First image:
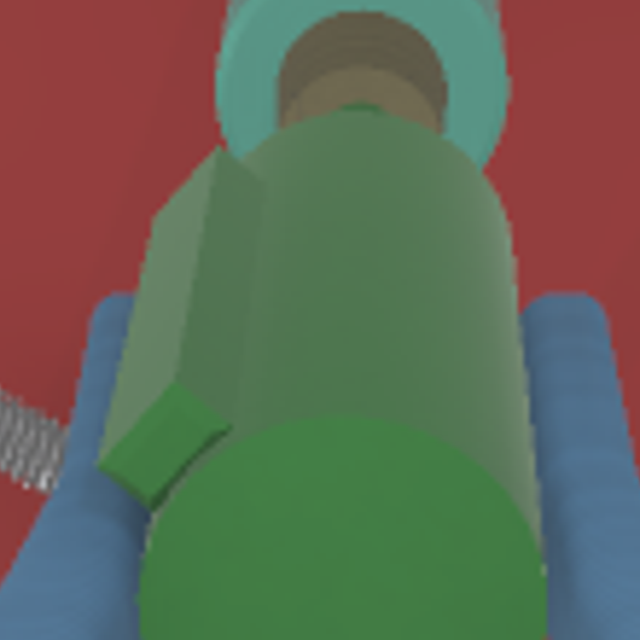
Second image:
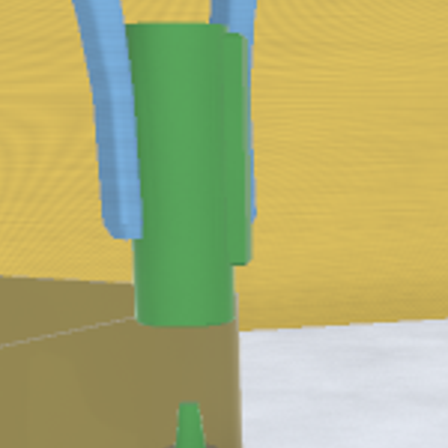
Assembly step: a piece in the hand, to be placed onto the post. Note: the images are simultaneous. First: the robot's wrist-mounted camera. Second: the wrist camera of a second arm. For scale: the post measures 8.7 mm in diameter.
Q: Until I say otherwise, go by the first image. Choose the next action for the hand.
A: It's lined up and straight, so guide it straight on.
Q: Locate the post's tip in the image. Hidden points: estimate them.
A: (359, 184)
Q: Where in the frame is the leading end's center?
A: (356, 259)
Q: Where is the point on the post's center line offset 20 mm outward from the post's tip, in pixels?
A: (355, 323)
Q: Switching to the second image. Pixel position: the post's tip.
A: (188, 403)
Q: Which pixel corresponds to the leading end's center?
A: (185, 320)
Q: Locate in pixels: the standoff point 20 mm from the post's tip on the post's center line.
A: (183, 256)
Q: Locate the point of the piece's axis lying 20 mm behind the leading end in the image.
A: (180, 168)
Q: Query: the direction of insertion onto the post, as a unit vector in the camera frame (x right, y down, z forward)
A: [0.01, 0.96, 0.26]
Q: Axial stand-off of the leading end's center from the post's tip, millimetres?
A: 11 mm
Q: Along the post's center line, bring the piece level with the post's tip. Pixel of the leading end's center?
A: (188, 403)
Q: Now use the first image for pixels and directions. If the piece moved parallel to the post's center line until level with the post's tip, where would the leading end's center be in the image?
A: (358, 185)
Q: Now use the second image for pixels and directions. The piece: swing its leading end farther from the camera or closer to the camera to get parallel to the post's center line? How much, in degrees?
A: 0°
